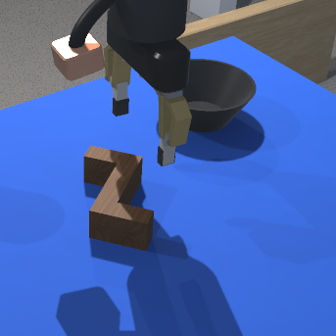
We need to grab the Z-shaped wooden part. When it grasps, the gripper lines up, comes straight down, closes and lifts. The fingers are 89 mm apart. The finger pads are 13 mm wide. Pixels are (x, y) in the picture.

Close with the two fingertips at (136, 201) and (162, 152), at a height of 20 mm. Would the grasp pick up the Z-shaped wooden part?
No
